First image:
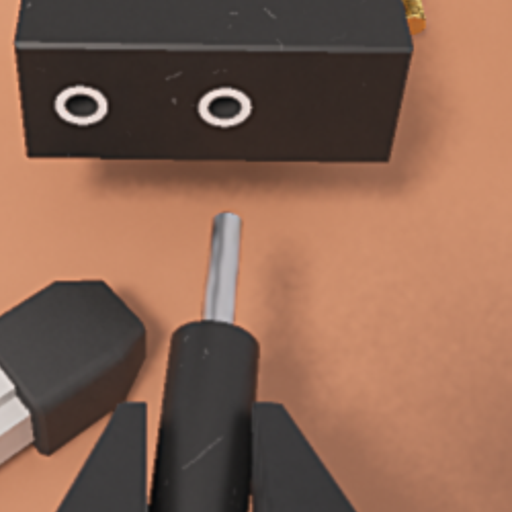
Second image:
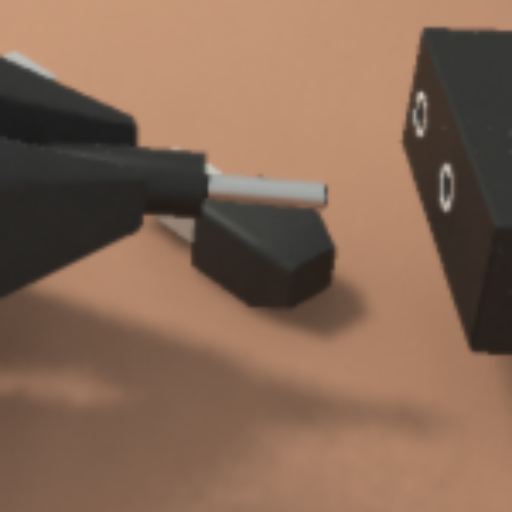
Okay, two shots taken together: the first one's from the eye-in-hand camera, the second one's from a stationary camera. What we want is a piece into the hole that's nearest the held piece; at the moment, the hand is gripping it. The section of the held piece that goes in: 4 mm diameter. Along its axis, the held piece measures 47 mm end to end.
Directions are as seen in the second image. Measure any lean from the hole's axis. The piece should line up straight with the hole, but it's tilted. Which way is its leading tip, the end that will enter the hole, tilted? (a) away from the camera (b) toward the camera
b
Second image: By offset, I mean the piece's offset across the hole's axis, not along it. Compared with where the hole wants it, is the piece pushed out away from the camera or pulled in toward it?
Pushed out
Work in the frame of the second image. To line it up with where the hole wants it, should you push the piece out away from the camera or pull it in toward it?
Pull in
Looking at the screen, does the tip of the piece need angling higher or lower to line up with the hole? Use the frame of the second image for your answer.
Higher
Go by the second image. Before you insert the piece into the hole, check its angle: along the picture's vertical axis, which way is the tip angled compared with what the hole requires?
Down
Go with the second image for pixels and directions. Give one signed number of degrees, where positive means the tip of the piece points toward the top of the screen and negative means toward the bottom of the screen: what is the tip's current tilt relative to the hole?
-3
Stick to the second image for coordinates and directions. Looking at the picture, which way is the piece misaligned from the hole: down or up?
Down
